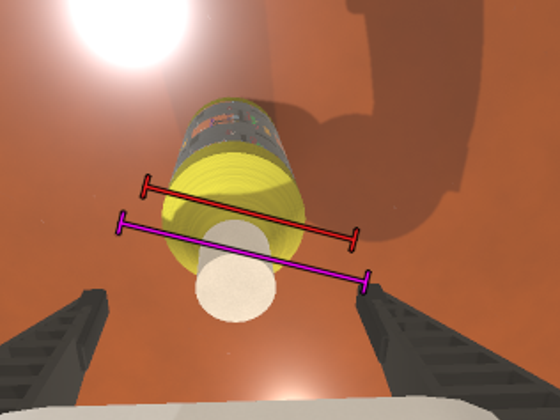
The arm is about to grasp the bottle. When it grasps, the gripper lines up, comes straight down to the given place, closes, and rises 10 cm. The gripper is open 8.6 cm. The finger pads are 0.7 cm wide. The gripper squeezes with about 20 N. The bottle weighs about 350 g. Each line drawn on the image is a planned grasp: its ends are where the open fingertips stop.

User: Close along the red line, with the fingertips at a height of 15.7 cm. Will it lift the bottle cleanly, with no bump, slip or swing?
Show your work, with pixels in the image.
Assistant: Open fingertips: [145, 186] and [354, 239]
Way in: clear.
The fingers overlap it by 3.3 cm from their tips.
They meet a corner or a slope.
That's too steep for friction to hold.
Answer: No.
